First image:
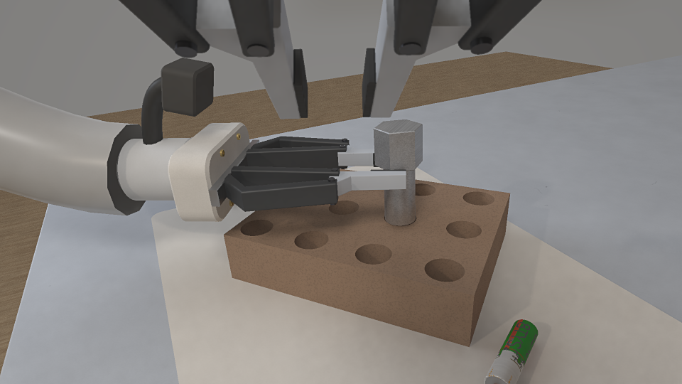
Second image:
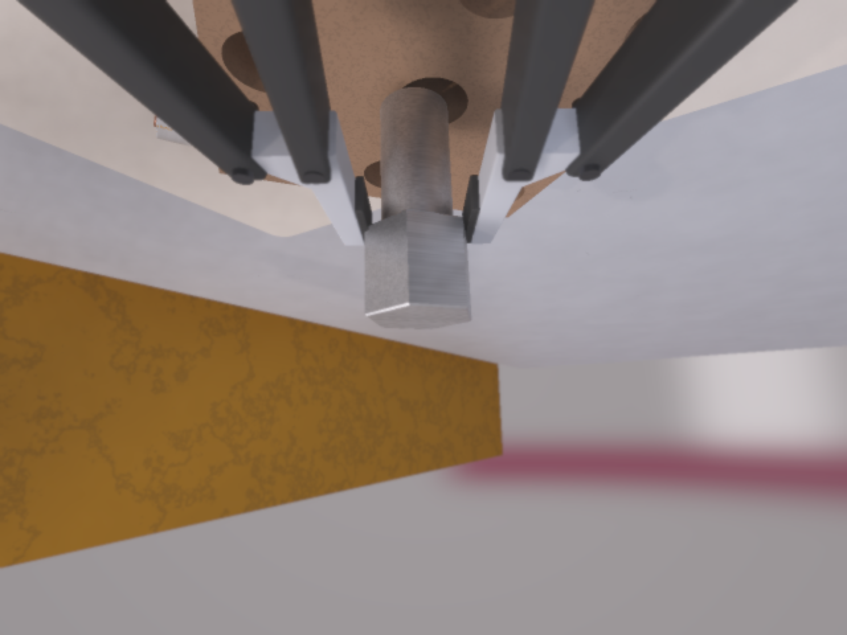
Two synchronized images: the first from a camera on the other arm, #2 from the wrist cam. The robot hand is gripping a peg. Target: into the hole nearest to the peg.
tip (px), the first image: [400, 218]
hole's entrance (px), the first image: [400, 217]
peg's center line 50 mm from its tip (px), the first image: [398, 153]
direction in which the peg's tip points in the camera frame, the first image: [0.07, 0.91, 0.42]
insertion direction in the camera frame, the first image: [0.06, 0.90, 0.44]
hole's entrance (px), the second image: [431, 104]
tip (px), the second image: [413, 112]
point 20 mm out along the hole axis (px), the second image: [432, 158]
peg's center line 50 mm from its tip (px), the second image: [418, 255]
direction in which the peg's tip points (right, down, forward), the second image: [-0.03, -0.97, 0.23]
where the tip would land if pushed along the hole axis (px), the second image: [413, 104]
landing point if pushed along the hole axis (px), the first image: [400, 221]
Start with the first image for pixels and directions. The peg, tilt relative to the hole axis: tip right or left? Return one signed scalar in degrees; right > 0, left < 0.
1
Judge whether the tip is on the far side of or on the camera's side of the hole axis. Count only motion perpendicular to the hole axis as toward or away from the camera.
camera's side
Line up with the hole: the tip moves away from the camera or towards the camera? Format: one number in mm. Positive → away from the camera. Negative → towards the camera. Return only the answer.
5.9
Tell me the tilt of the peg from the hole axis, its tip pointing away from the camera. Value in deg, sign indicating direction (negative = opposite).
-1
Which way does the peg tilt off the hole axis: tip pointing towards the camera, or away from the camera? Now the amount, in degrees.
towards, 1°
